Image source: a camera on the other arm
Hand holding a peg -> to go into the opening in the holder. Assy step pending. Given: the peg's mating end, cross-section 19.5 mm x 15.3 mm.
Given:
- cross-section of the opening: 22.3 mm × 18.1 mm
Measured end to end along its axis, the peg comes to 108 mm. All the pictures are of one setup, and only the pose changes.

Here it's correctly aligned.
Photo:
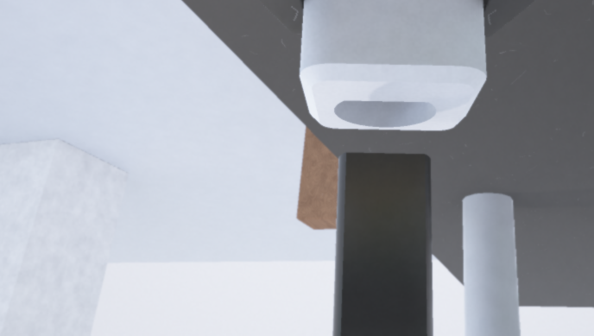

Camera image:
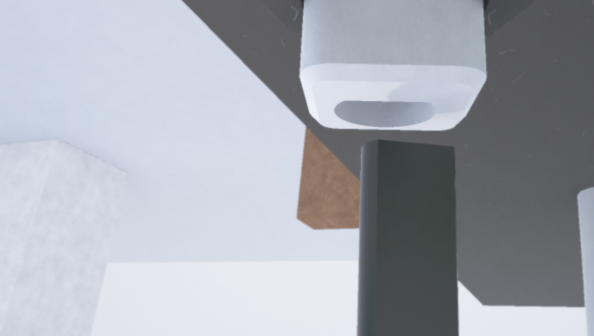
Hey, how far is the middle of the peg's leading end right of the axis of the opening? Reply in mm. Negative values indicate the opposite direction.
4.9

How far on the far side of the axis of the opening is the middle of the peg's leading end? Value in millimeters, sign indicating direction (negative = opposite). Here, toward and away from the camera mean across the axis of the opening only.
-1.7

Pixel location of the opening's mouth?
[384, 112]

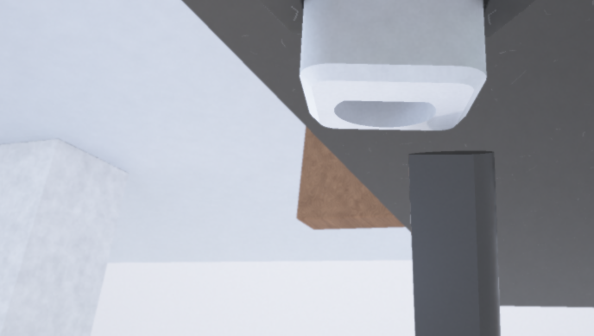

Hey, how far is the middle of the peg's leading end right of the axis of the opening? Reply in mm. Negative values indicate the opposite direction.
14.6

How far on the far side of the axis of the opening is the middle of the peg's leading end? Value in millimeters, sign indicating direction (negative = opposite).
10.7

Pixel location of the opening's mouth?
[384, 112]

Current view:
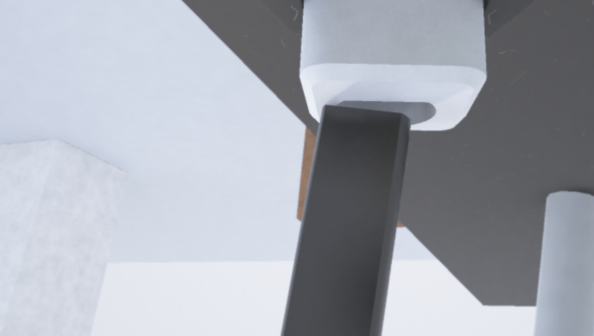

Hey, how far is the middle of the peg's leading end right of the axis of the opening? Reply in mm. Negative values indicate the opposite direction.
-4.0

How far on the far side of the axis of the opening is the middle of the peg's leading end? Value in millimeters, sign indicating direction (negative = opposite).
-1.0

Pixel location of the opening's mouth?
[384, 112]
